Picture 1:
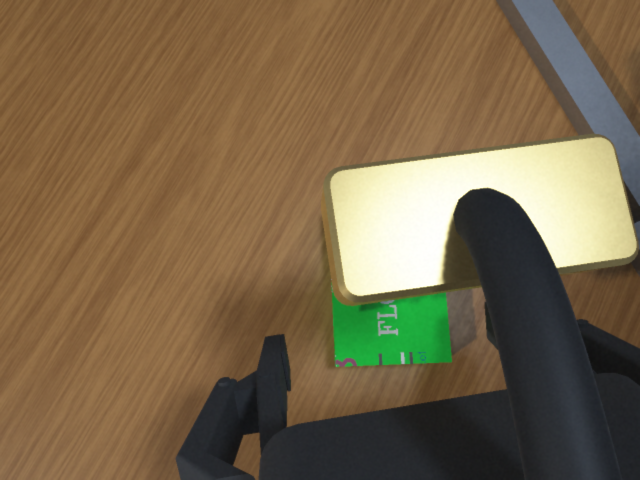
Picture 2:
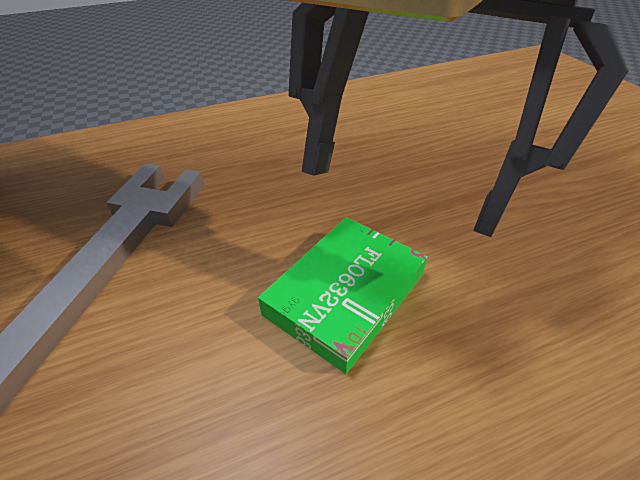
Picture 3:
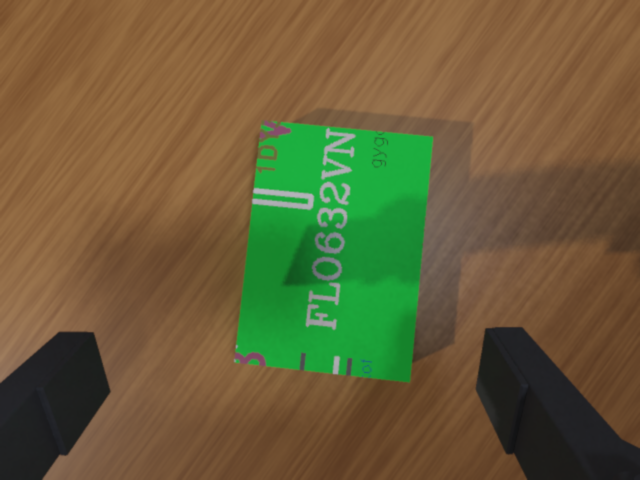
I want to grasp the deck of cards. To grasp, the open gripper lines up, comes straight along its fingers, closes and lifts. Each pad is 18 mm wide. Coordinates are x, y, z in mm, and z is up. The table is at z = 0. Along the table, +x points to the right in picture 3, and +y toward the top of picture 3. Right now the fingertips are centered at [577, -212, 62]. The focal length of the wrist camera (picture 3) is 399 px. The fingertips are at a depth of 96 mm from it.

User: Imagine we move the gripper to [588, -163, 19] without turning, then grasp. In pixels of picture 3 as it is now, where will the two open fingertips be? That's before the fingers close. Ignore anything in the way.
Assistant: [205, 191] and [462, 186]

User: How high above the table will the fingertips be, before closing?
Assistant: 19 mm

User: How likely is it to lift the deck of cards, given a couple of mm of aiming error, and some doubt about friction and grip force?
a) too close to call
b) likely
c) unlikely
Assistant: b
